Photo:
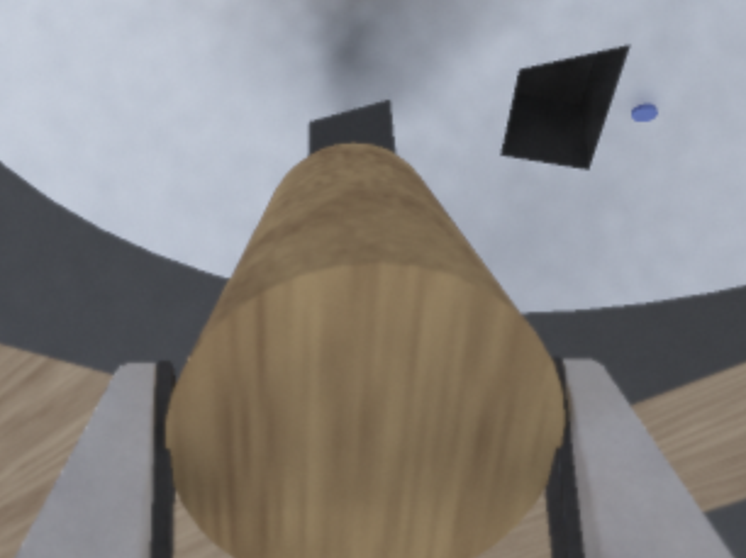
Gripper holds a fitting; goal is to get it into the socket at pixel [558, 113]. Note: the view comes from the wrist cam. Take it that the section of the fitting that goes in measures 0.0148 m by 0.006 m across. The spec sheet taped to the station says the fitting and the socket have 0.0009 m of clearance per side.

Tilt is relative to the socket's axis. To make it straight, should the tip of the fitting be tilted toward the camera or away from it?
The tip should be tilted 17.8° toward the camera.
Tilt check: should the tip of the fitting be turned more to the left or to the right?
right
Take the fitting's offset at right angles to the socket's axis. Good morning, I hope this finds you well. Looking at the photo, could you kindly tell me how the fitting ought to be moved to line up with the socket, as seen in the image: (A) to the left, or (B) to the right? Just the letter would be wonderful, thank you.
B
